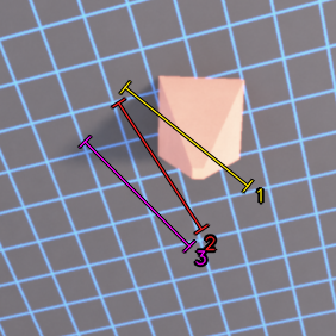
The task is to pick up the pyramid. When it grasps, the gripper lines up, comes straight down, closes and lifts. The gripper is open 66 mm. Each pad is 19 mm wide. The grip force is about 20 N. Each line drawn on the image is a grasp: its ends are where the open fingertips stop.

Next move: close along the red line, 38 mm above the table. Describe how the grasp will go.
It slips out as the fingers close.
